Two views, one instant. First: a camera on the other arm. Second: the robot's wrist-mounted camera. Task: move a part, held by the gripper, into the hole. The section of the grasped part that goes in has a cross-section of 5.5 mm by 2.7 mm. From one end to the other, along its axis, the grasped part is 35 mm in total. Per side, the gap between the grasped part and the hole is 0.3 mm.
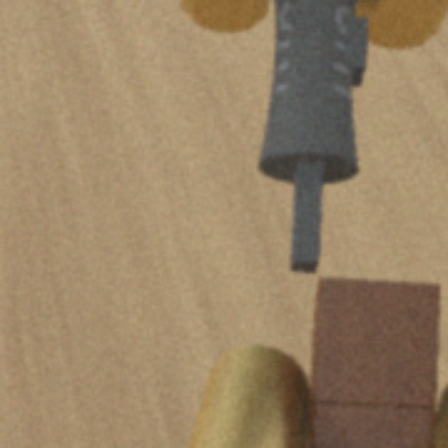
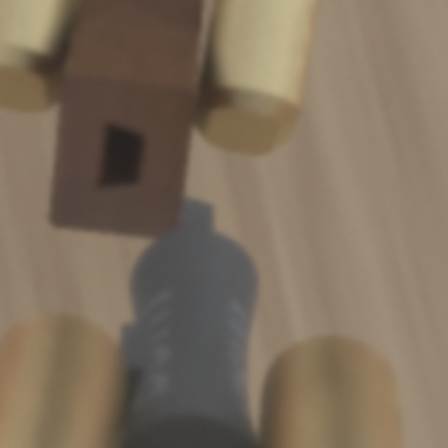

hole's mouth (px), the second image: (121, 159)
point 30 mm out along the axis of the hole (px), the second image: (93, 343)
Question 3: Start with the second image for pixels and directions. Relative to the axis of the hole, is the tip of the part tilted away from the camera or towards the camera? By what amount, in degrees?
towards, 2°
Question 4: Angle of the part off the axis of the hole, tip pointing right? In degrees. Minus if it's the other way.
-1
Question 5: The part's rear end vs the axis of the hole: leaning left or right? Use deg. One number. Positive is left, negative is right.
-1
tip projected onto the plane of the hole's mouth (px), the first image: (302, 298)
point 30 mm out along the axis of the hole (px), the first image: (388, 7)
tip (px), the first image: (304, 267)
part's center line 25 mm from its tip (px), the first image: (314, 35)
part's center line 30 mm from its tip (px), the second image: (189, 435)
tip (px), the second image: (196, 224)
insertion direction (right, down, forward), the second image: [0.02, -0.39, 0.92]
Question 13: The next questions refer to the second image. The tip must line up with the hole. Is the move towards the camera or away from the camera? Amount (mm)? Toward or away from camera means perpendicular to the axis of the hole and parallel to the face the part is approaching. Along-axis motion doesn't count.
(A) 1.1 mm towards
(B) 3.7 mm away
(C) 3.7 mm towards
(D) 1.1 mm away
C
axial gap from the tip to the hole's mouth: 3.1 mm
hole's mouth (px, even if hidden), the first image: (375, 295)
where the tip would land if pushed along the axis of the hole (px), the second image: (197, 206)
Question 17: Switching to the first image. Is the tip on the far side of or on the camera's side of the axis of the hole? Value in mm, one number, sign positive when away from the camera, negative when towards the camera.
3.4
